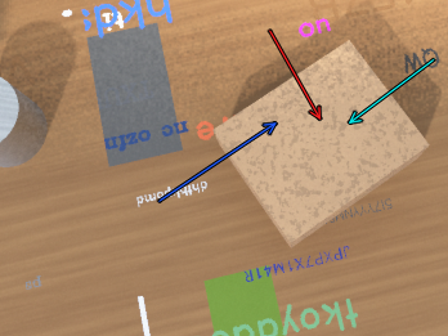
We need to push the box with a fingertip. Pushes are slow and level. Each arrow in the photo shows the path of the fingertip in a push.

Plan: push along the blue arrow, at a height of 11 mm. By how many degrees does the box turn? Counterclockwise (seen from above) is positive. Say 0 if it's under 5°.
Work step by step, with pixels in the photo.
The push goes from (159, 200) to (275, 123).
In the photo, it goes mostly right.
The center of mass is at (319, 145).
The push's line passes above the center of mass.
Pushing right, above the center of mass, turns it clockwise.
Answer: -36
